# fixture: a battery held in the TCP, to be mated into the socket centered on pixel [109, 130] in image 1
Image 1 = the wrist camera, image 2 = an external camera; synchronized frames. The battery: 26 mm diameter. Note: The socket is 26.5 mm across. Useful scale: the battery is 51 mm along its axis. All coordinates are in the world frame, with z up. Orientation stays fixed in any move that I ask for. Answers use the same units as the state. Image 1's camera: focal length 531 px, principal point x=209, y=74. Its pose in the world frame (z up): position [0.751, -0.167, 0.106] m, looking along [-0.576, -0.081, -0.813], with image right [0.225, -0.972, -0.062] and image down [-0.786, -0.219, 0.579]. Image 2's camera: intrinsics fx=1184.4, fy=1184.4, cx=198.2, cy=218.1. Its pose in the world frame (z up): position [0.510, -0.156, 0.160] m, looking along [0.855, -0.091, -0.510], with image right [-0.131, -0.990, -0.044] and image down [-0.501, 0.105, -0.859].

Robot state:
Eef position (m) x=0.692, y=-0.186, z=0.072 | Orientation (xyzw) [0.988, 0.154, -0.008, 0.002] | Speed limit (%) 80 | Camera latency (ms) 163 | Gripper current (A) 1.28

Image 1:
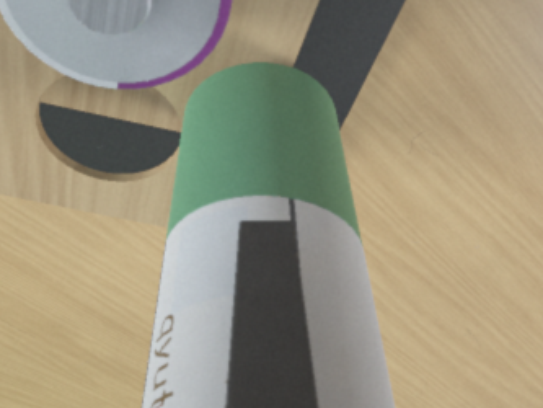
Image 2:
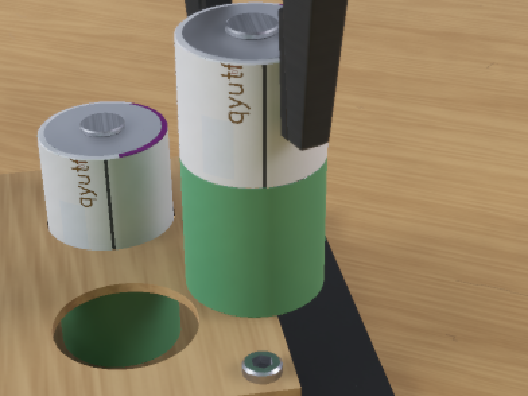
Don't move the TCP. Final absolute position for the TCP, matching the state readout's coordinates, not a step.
x=0.692, y=-0.186, z=0.072
